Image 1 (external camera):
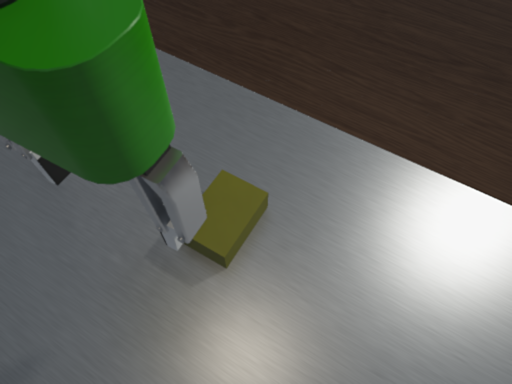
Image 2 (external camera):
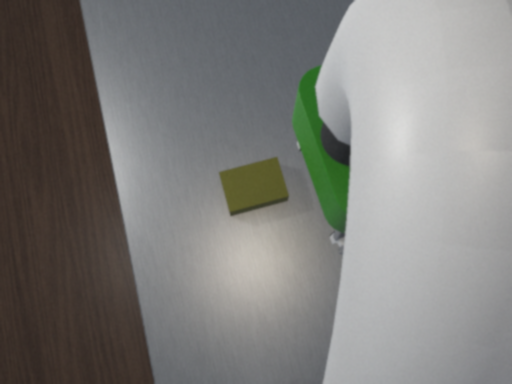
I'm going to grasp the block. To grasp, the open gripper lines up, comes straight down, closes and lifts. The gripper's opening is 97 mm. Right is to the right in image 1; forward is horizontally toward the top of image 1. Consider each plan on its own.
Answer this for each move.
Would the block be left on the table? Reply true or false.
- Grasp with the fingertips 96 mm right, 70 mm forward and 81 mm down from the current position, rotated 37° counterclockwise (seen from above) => true
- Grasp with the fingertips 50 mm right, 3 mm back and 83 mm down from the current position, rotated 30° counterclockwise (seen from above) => true
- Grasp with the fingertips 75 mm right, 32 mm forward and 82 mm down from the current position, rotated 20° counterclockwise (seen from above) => false
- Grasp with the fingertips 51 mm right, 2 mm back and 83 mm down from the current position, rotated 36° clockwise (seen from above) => true
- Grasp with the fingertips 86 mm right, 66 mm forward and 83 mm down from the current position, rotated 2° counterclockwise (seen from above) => false
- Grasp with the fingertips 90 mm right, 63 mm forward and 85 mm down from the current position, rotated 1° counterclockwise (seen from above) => false
